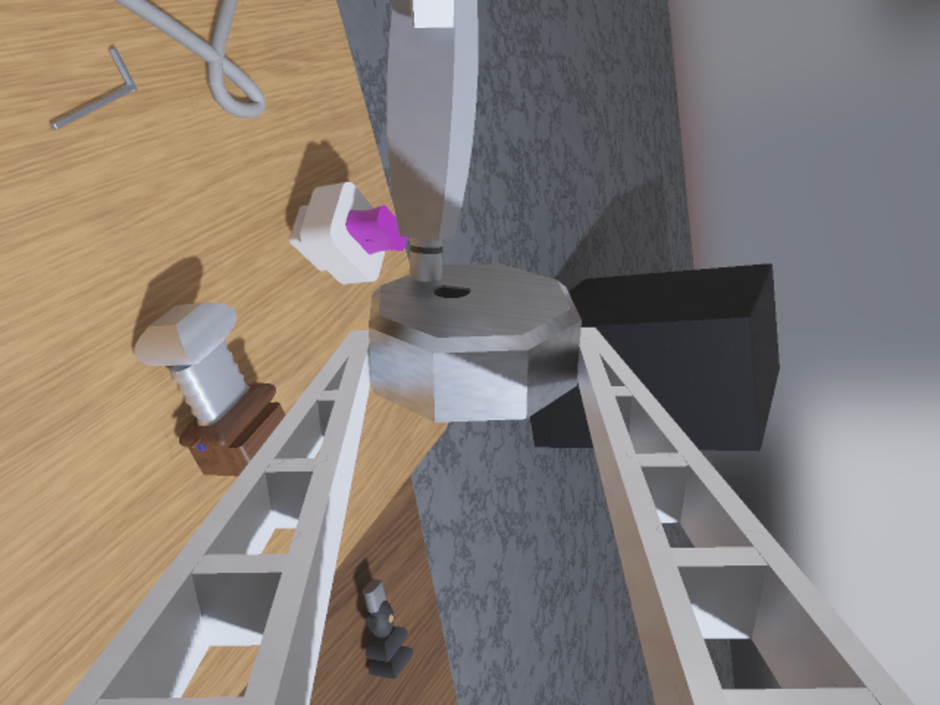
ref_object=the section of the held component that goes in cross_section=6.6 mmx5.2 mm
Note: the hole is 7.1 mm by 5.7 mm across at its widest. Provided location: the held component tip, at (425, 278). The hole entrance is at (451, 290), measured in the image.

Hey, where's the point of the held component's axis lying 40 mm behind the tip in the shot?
(433, 69)

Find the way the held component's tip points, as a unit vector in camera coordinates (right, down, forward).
[-0.06, 0.96, 0.28]

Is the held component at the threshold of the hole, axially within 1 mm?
yes

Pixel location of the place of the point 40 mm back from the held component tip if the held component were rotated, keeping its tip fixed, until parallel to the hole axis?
(418, 70)

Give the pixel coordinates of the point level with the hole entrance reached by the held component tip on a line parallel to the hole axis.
(425, 282)

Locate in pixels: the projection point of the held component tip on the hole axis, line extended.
(451, 286)

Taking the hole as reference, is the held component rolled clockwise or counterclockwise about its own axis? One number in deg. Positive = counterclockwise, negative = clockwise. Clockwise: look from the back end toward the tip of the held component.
-4

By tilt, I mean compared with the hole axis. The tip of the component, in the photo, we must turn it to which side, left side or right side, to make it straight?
right

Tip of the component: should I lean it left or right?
Right.

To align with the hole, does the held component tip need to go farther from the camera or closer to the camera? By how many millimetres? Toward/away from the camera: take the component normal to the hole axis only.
closer, 4.6 mm

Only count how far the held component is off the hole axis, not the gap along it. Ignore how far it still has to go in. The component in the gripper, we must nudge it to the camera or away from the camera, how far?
To the camera, 4.6 mm.

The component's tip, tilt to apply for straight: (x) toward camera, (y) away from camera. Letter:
y

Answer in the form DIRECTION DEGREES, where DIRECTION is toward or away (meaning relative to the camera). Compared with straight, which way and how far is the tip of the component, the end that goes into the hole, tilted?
toward 10
